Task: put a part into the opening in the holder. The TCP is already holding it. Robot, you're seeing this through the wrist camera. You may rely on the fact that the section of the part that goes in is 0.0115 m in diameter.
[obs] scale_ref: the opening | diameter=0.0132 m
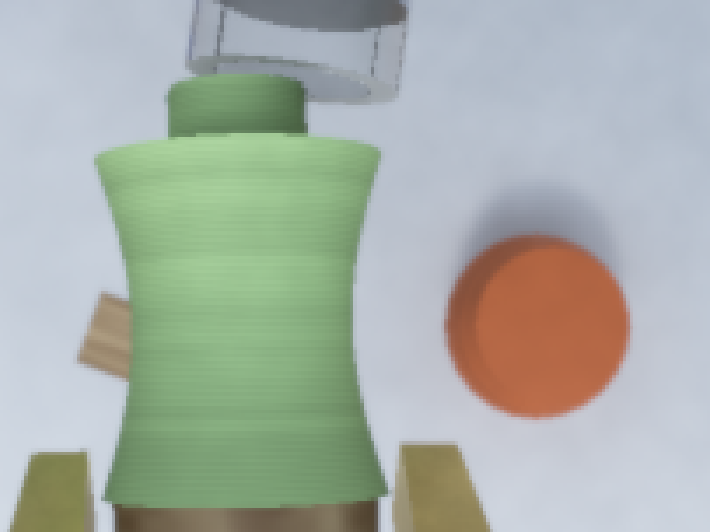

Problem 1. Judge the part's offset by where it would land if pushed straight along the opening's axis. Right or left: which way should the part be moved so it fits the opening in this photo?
right
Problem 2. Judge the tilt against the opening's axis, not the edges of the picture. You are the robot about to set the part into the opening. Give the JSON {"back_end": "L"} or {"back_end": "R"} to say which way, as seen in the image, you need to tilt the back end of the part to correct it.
{"back_end": "L"}
